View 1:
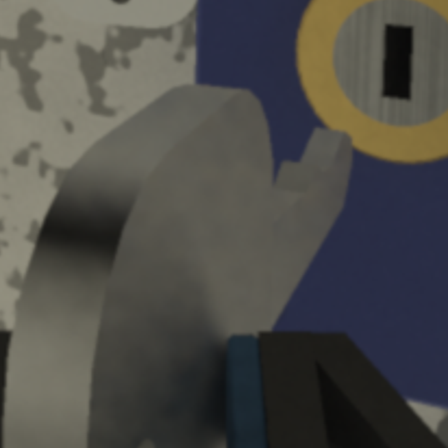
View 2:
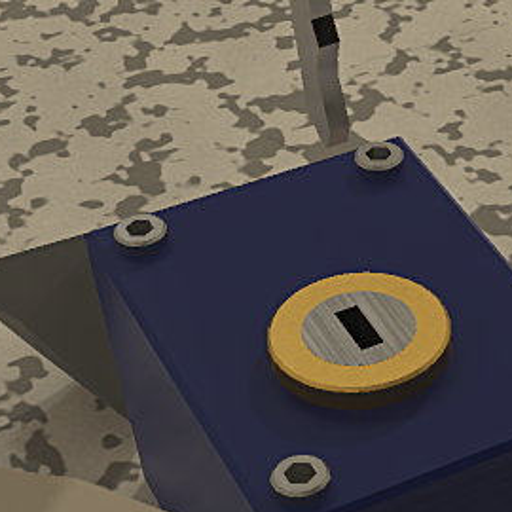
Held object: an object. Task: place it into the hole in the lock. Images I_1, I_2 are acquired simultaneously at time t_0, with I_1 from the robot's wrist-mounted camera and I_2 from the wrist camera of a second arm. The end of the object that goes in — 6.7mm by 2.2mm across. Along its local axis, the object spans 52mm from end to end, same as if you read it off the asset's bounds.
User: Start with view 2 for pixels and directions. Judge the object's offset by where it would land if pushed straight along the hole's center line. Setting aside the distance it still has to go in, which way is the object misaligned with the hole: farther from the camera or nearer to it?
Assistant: Farther
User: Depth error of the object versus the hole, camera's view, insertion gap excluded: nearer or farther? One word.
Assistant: farther
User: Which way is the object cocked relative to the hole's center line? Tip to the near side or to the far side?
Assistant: far side
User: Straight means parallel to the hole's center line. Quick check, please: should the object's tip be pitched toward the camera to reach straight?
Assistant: Yes
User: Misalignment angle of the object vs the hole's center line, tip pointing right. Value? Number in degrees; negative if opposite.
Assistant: 1
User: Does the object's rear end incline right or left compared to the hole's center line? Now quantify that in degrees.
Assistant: 1° left
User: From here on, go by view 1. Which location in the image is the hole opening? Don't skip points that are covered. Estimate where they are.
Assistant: x=397, y=61
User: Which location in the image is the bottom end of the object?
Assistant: x=337, y=148
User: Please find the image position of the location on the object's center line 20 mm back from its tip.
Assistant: x=271, y=242
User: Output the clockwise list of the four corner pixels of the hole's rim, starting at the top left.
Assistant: x=384, y=23, x=413, y=26, x=410, y=100, x=382, y=96
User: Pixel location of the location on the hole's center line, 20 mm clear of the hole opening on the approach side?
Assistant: x=352, y=119
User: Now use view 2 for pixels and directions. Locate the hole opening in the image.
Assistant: x=359, y=327
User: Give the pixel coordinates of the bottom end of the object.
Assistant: x=333, y=139
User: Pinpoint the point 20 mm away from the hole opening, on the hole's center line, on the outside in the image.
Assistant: x=341, y=181
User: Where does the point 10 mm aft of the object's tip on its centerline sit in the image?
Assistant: x=320, y=56
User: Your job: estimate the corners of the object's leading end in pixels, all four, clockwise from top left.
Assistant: x=319, y=137, x=338, y=131, x=347, y=141, x=327, y=148
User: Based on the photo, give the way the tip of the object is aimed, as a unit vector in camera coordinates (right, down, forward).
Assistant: [-0.02, 0.68, 0.73]
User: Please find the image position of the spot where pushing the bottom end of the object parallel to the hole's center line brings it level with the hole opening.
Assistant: x=355, y=322
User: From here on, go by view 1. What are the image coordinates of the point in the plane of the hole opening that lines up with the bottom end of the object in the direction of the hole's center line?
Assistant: x=396, y=72
